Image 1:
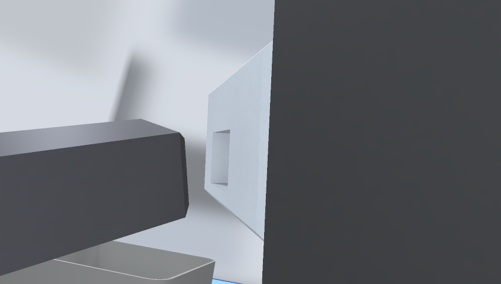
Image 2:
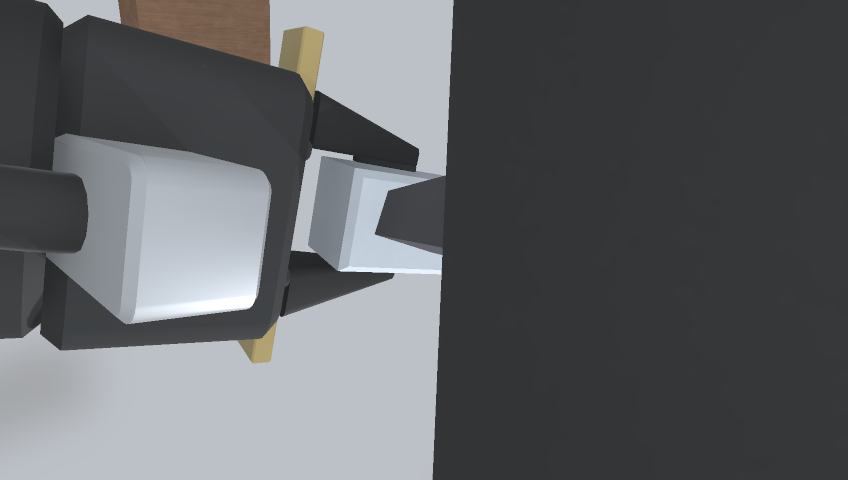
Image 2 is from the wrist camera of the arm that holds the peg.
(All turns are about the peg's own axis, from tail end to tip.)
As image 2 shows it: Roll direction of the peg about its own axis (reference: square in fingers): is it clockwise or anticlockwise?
clockwise

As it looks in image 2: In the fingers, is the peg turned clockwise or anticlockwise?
clockwise

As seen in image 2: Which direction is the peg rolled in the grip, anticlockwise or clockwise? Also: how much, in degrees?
15.4° clockwise
